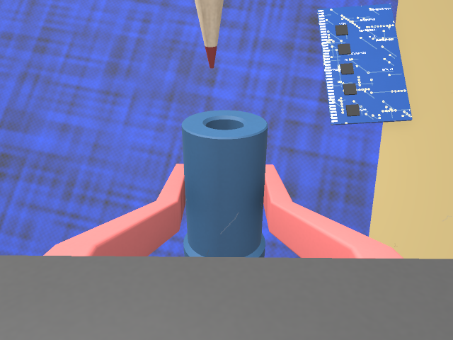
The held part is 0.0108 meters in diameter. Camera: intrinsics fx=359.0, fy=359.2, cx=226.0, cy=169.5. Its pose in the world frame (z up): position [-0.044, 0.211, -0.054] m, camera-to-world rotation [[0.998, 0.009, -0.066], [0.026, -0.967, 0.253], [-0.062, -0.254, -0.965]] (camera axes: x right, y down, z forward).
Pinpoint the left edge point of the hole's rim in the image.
(205, 122)

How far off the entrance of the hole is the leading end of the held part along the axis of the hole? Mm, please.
17 mm

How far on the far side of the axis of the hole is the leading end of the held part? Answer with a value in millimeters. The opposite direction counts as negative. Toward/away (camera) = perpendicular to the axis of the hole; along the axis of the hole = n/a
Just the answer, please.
-5

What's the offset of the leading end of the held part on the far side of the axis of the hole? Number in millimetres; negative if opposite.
-5

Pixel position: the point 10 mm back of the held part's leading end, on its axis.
(210, 27)

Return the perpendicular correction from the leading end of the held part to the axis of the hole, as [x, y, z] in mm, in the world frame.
[3.1, 3.1, -3.7]

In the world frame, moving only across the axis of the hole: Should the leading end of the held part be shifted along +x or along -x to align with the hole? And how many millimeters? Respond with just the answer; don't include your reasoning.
3 mm +x

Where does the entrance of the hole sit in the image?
(224, 122)

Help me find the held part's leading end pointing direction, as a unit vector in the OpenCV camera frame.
[0.01, 0.82, 0.58]

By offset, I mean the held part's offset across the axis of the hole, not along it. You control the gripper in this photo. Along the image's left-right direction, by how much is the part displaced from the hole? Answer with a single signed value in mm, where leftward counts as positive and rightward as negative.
+4 mm

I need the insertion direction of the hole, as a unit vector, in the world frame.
[-0.03, -0.76, -0.65]

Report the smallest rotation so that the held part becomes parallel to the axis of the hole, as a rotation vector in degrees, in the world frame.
[-9, 1, 0]

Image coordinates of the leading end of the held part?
(211, 67)

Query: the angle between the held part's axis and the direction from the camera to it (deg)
71

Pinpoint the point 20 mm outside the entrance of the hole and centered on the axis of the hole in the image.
(225, 51)

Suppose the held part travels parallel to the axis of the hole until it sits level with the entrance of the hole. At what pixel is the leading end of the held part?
(212, 127)

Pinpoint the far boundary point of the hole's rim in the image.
(224, 116)

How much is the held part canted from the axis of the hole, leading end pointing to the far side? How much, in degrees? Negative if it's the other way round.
9
